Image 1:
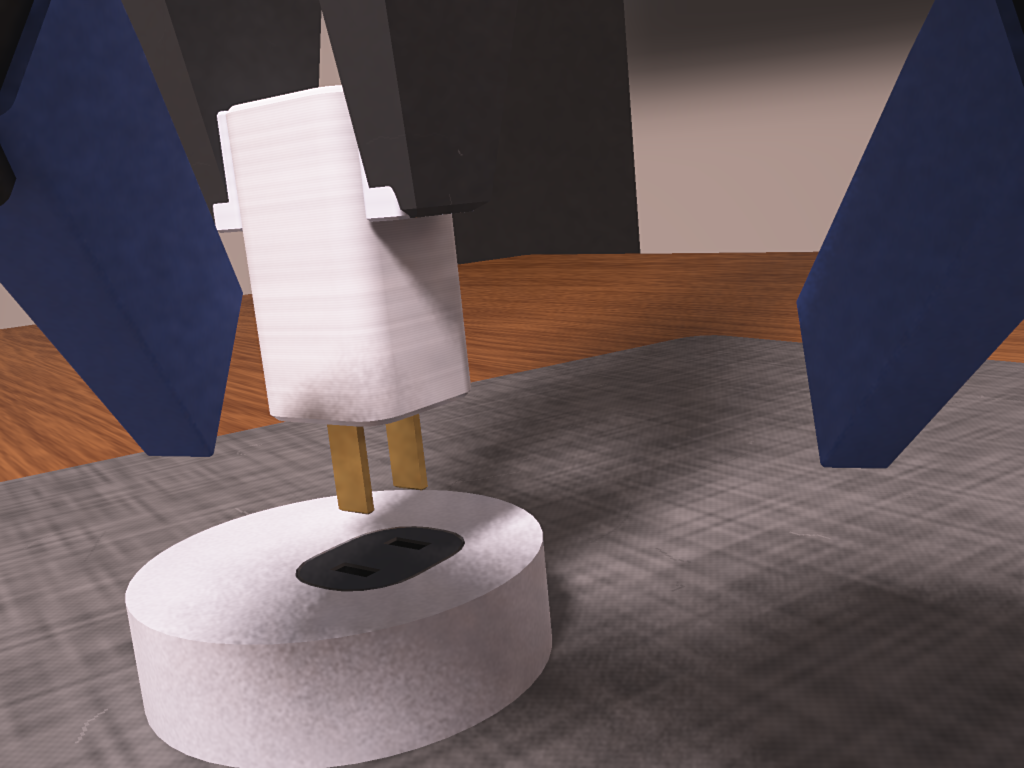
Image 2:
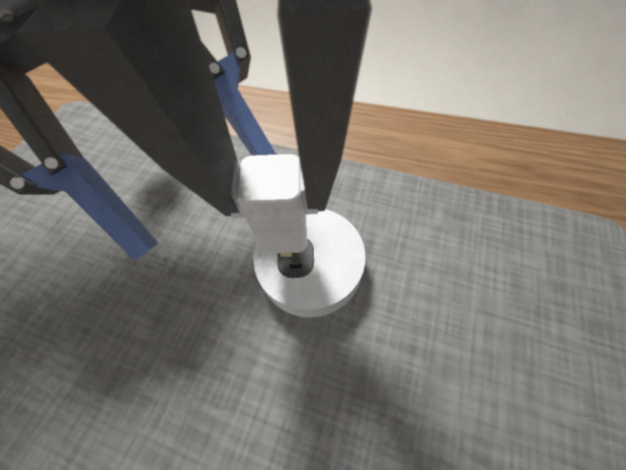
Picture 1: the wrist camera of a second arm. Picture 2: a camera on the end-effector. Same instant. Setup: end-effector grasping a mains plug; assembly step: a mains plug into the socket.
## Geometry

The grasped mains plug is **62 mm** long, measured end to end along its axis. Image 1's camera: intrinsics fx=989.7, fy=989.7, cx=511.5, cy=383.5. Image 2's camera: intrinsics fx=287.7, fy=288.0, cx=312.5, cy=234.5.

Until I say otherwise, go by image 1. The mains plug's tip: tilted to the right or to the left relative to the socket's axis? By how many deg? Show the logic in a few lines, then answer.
Tip at x=384, y=499
50 mm back along its center line: x=343, y=183
If it were straight, that would be at x=346, y=182
The difference has a component of 2.5 px to the left
At about 6.7 px/mm, that's 2.5 / 6.7 = 0.4 mm
Its back end leans asin(0.4 / 50) = 0° that way
Answer: 0°
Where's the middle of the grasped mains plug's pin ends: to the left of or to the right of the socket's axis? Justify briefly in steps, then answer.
Tip at x=384, y=499, socket at x=382, y=556
Gap along the axis ≈ 10.9 mm
Pushed straight in, it lands at x=392, y=564
Its miss has a component of 9.4 px to the right
Scale that way ≈ 6.15 px/mm
Offset = 9.4 / 6.15 = 1.5 mm
Answer: right
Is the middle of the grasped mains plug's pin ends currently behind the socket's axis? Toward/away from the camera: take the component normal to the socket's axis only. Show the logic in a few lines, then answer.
Image 1: tip at x=384, y=499, socket at x=382, y=556
Image 2: tip at x=286, y=245, socket at x=295, y=256
Let g be the gap along the axis, d the offset away from image 1's camera, and s the offset to the right in image 1
s ≈ 1.5 mm
In image 1 it looks 8.8 mm out along the axis: 0.94 g + 0.34 d = 8.8
In image 2 it looks 7.3 mm out along the axis: 0.43 g - 0.76 d - 0.49 s = 7.3
Solving: g = 10.9 mm, d = -4.4 mm
Answer: no
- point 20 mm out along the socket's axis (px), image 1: x=367, y=439
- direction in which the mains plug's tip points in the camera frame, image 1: [0.10, 0.98, 0.18]
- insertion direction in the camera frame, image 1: [0.09, 0.98, 0.19]
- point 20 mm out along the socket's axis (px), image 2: x=292, y=241
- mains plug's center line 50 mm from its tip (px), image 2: x=273, y=194
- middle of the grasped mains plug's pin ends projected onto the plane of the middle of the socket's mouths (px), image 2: x=288, y=253
